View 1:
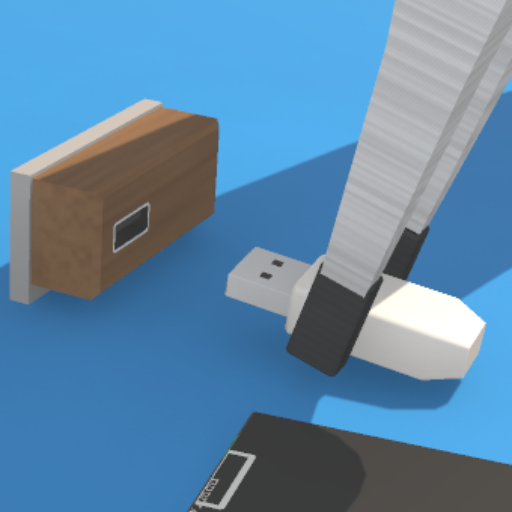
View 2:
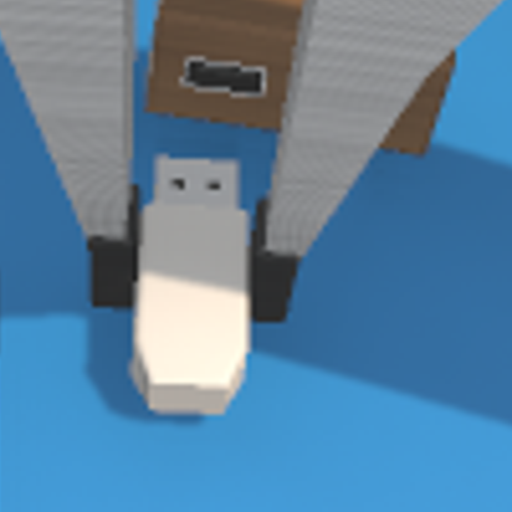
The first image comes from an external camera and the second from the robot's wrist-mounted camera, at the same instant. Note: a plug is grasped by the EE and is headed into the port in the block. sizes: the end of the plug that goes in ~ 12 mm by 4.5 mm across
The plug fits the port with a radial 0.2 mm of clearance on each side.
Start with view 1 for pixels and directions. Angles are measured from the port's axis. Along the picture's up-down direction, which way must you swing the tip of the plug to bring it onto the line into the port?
Downward
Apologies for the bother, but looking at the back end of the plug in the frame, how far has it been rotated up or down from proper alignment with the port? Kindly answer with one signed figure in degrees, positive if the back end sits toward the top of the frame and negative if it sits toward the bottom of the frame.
-5°
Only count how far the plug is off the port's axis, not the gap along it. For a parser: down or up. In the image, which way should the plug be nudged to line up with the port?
up
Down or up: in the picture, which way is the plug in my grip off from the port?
down
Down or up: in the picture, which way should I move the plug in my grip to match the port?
up
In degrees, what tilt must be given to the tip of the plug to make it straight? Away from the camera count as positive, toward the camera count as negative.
+5°
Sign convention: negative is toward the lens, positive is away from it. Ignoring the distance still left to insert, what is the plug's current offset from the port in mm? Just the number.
-2
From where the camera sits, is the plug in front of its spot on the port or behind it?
in front
